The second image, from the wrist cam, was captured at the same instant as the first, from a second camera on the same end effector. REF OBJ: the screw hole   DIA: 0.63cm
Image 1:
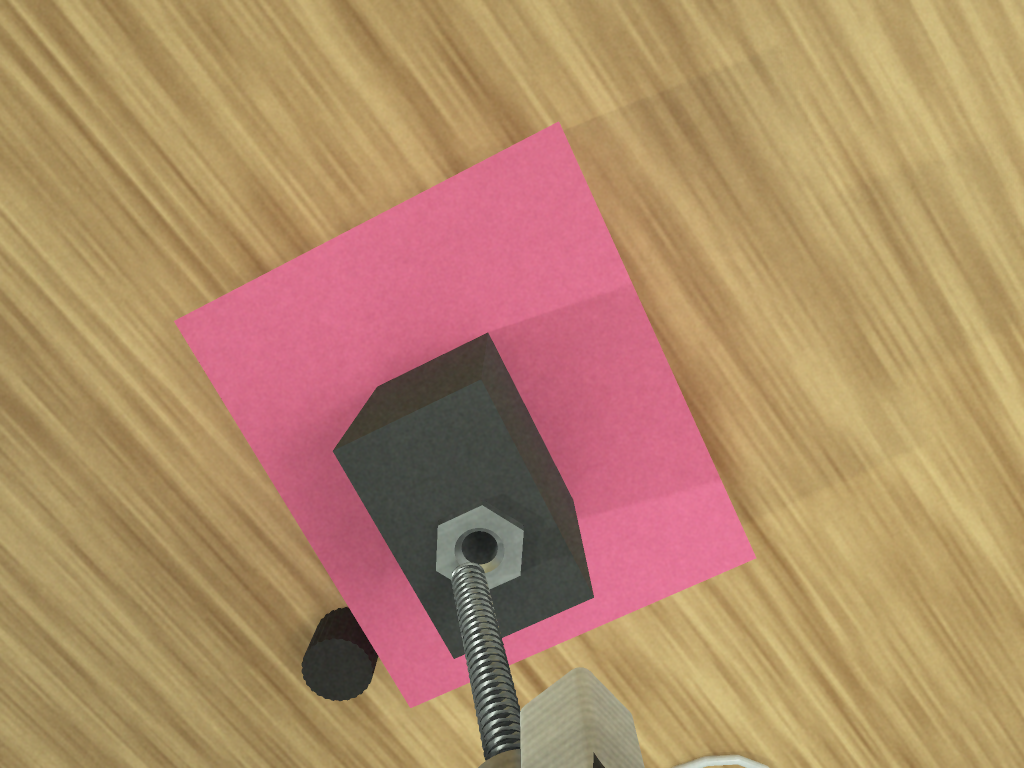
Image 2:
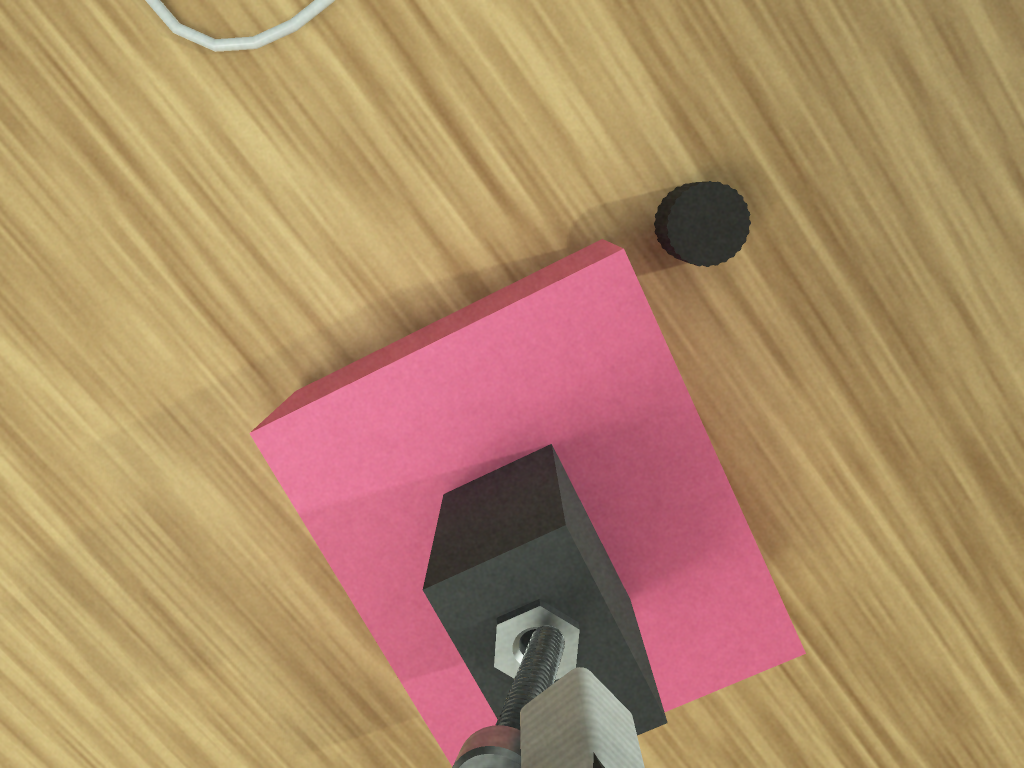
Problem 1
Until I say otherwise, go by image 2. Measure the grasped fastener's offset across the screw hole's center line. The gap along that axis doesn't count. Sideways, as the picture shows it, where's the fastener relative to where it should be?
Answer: Too far right

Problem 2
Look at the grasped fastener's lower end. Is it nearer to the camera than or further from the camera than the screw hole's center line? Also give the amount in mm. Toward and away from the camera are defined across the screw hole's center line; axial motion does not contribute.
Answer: nearer, 3 mm

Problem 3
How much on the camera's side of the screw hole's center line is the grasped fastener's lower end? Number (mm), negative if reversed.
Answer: 3

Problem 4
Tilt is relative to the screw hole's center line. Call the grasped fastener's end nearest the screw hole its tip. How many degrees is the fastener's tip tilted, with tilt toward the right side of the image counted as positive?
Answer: 10.1°

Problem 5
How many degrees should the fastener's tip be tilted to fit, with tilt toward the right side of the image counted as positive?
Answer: -10.1°

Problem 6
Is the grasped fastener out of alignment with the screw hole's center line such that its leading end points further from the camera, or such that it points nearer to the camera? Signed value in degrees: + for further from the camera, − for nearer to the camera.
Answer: 11.3

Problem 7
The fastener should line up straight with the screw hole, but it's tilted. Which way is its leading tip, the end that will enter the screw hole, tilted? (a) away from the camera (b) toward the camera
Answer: a

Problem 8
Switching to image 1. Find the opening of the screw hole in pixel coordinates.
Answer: [479, 550]

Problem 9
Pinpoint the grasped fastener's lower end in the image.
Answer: [467, 575]

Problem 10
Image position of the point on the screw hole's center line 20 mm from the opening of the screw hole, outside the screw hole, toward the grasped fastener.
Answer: [474, 614]

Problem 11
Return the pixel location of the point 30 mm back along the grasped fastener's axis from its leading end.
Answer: [499, 719]

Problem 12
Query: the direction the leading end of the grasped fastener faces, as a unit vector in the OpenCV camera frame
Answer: [-0.19, -0.41, 0.89]

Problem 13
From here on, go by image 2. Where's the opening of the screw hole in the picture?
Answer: [536, 648]

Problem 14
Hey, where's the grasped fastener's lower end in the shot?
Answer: [548, 640]

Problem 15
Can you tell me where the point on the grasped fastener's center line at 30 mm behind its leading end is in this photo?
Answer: [517, 730]

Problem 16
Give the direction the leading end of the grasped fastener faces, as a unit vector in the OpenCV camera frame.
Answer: [0.19, -0.07, 0.98]

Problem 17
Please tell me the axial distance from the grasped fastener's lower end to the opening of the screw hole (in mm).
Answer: 3 mm

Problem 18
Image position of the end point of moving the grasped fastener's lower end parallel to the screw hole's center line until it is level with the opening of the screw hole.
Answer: [547, 632]

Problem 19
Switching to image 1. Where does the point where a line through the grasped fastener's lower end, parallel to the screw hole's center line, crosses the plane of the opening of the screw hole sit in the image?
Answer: [468, 568]
